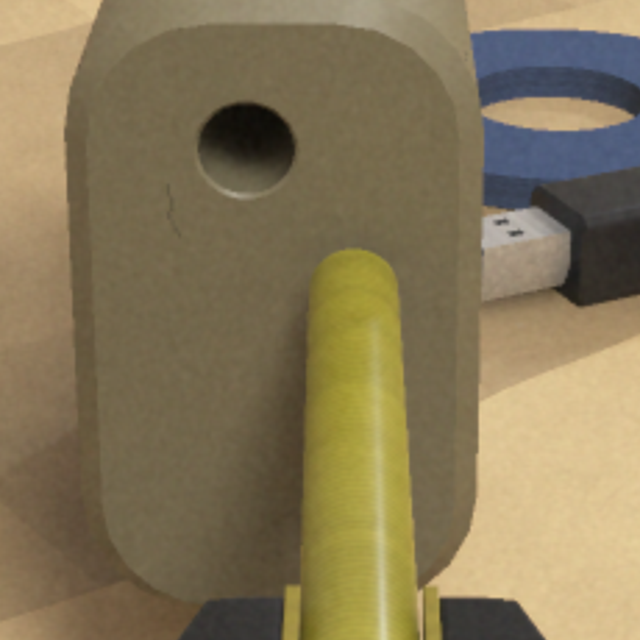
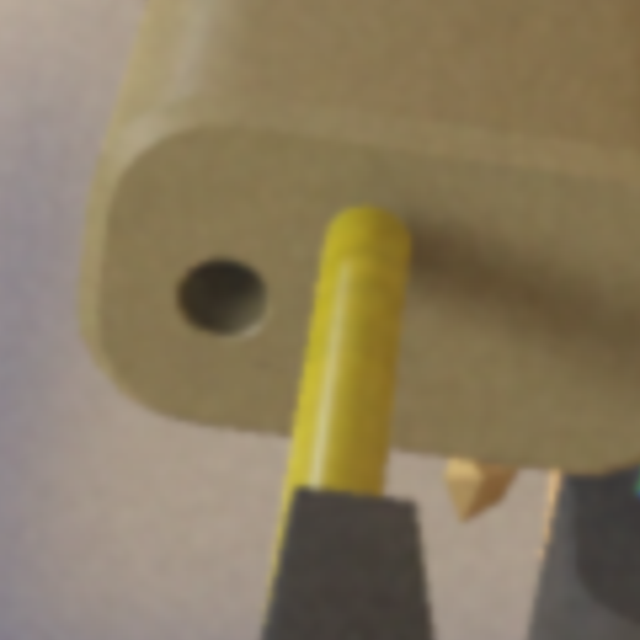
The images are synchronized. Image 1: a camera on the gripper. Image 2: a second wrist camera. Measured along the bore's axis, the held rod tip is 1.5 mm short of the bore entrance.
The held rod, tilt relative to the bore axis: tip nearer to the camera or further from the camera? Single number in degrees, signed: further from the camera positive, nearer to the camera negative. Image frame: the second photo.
0.6
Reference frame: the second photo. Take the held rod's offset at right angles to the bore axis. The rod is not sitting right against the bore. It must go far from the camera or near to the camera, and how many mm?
Far from the camera, by 7.6 mm.
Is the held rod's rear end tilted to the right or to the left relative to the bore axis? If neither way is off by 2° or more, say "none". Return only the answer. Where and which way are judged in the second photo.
none
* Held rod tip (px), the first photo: (353, 290)
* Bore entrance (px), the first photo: (246, 150)
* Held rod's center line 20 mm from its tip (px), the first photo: (355, 425)
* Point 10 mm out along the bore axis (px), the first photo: (238, 207)
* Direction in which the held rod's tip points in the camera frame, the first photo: [-0.01, -0.31, 0.95]
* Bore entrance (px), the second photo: (224, 299)
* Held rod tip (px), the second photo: (368, 243)
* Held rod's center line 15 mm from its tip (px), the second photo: (353, 349)
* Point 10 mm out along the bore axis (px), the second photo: (209, 371)
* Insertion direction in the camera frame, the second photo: [-0.04, -0.44, 0.90]
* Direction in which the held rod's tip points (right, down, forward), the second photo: [-0.03, -0.43, 0.90]
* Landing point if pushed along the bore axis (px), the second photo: (369, 233)
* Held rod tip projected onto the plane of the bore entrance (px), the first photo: (353, 280)
